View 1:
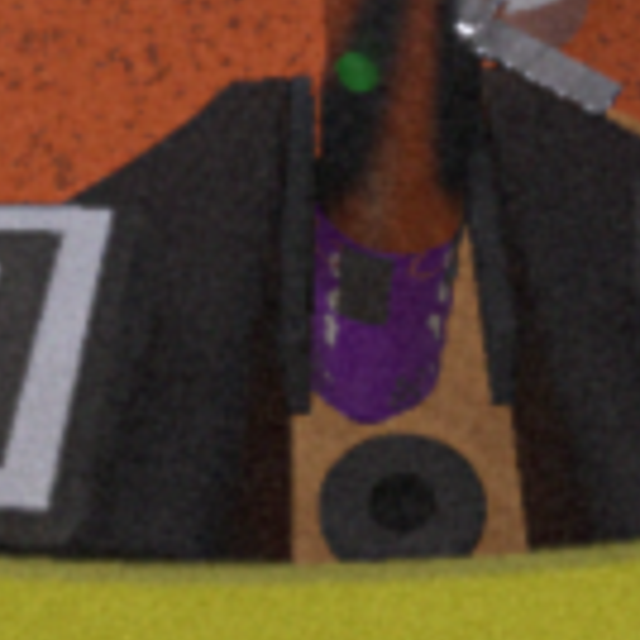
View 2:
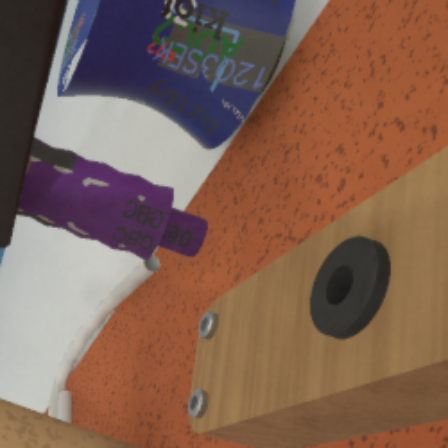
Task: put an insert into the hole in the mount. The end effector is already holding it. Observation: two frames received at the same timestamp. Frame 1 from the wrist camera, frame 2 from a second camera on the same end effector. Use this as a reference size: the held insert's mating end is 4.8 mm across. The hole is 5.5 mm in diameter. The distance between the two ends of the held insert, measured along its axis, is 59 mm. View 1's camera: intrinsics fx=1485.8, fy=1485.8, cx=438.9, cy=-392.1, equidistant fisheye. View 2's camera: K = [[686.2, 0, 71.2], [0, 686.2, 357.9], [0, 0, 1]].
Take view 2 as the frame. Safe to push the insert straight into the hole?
No. Tilt the insert's back end 5° to the near side, pivoting on its tip. Shift the insert 1.9 mm to the far side. Then slide it straight in.
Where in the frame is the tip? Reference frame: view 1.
x=367, y=395
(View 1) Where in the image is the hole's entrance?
x=401, y=502
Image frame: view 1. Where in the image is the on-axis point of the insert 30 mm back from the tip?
x=394, y=133
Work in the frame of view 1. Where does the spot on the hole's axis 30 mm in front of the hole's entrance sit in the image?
x=389, y=319
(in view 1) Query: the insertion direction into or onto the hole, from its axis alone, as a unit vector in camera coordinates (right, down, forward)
[0.01, 0.85, 0.53]
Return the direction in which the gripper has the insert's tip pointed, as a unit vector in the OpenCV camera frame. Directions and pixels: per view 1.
[-0.08, 0.85, 0.53]
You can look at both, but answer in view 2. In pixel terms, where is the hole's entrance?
x=339, y=284
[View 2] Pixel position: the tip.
x=199, y=239
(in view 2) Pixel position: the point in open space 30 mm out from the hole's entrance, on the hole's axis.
x=125, y=216
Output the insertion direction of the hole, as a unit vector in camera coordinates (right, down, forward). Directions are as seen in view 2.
[0.94, 0.25, 0.22]
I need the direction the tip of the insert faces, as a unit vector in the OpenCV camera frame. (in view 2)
[0.94, 0.30, 0.15]
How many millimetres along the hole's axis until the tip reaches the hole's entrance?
20.9 mm
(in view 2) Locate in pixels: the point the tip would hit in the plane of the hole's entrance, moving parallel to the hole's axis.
x=347, y=286
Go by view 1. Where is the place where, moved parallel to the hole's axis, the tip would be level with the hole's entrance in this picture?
x=379, y=512
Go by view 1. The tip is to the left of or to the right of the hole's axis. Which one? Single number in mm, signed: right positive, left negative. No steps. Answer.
-1.8
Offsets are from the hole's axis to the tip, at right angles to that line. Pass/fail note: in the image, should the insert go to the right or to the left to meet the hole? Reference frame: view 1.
To the right
